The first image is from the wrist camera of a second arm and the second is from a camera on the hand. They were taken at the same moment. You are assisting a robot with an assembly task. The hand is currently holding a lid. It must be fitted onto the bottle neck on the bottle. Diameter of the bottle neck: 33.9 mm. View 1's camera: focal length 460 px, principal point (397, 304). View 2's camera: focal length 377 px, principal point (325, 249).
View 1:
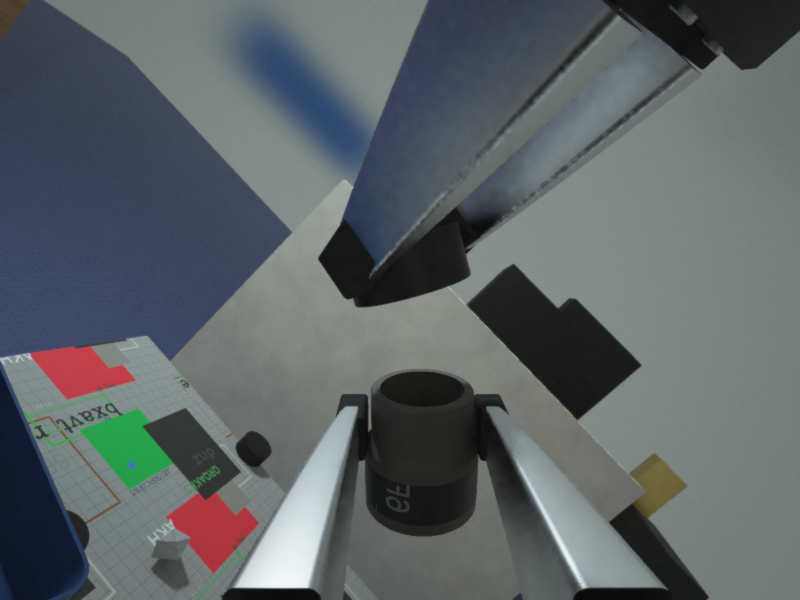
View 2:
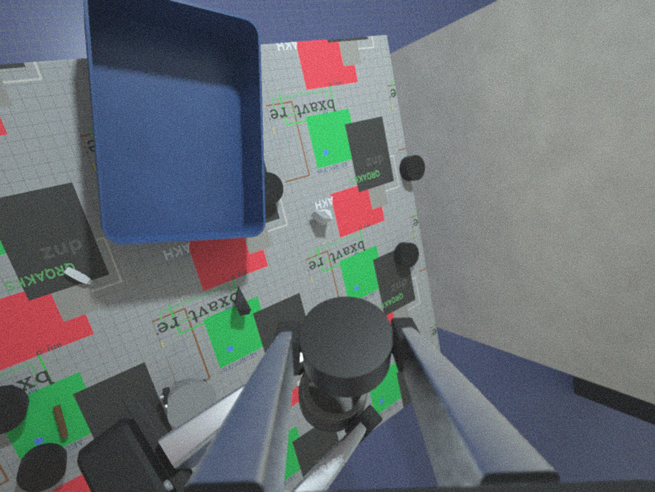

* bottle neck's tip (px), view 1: (422, 387)
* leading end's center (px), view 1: (412, 289)
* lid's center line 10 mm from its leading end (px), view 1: (404, 260)
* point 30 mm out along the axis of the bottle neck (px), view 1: (423, 299)
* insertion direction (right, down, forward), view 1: [0.00, 0.97, 0.24]
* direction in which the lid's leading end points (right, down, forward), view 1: [0.27, 0.95, 0.13]
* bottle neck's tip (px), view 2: (335, 384)
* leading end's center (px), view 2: (346, 355)
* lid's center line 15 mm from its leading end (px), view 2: (345, 336)
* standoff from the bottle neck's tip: 32 mm
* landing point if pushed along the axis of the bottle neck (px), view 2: (340, 371)
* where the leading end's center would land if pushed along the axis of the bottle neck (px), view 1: (411, 380)
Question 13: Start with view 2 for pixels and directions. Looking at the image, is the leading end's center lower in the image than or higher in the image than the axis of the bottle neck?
higher
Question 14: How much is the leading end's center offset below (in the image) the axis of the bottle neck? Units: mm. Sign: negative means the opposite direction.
-6
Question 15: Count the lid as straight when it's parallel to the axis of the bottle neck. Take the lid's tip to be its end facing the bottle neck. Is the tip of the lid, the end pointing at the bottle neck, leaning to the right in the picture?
Yes
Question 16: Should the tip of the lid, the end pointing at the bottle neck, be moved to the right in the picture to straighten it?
No
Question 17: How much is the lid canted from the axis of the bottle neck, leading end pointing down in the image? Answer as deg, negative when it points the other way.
16
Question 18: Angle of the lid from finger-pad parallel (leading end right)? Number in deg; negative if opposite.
2
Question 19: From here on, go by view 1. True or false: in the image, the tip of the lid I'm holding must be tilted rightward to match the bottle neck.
False
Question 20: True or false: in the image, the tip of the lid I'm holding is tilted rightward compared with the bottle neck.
True
